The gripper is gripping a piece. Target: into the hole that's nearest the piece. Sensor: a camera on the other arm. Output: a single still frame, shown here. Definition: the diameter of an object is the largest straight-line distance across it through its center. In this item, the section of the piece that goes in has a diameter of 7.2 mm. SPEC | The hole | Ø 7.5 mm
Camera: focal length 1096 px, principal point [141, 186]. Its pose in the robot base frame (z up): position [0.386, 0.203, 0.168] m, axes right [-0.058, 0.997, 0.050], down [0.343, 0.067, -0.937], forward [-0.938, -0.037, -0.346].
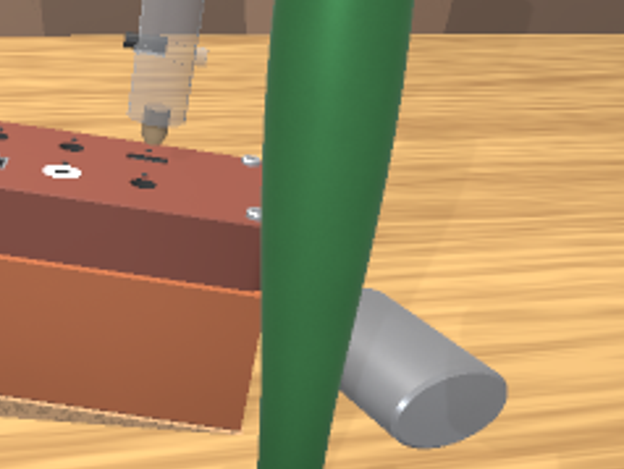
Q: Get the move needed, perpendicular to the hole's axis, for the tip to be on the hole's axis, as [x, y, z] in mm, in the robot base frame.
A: [2.2, -0.9, 0.1]

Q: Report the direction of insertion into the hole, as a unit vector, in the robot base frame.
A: [0.00, -0.09, -1.00]

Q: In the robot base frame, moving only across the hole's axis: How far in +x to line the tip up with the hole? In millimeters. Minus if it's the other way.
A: 2.2

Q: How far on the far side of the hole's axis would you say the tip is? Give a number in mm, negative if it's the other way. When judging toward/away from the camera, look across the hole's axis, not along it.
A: 2.2

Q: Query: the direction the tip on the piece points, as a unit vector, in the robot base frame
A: [0.00, -0.09, -1.00]

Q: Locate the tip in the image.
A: [152, 142]

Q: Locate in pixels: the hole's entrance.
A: [143, 183]

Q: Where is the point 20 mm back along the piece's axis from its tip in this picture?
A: [163, 71]

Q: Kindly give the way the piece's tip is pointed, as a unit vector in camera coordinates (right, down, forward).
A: [-0.14, 0.93, 0.35]

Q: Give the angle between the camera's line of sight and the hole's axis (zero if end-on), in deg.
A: 70

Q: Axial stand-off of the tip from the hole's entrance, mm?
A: 11.4 mm

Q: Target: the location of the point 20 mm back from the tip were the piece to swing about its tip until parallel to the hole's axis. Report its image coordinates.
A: [163, 71]

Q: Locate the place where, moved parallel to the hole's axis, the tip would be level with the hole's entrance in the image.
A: [146, 181]
